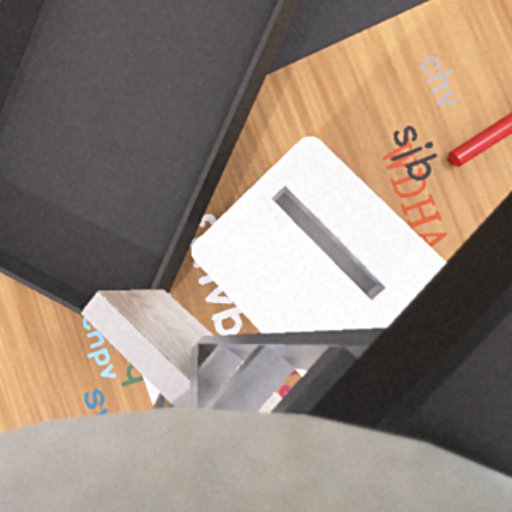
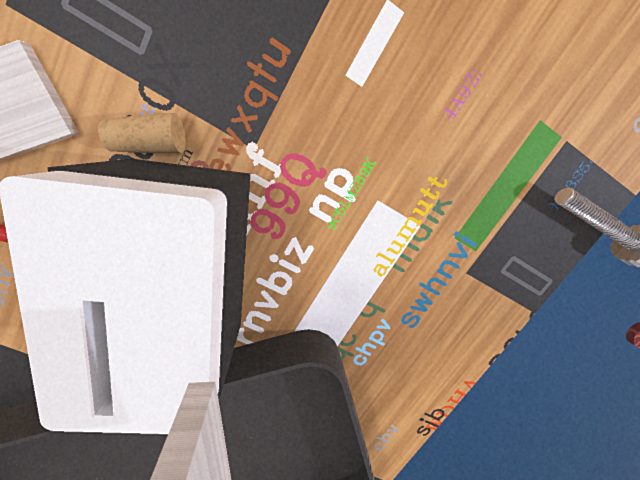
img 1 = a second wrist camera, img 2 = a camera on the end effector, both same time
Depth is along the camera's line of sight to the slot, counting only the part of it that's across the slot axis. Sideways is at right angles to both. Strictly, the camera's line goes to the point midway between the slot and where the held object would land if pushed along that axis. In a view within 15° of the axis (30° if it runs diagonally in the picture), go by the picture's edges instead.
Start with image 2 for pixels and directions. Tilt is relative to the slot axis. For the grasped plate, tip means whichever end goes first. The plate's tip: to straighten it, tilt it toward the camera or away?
Away, by 5°.
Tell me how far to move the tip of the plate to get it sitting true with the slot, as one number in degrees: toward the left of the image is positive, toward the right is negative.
-2°
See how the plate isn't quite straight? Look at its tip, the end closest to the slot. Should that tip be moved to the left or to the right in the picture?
Right
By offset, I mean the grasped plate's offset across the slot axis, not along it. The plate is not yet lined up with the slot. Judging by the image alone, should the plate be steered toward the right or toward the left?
Toward the left
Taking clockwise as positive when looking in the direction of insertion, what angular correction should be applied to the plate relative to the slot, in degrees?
7°
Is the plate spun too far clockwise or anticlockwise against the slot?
anticlockwise
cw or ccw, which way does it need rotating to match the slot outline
cw
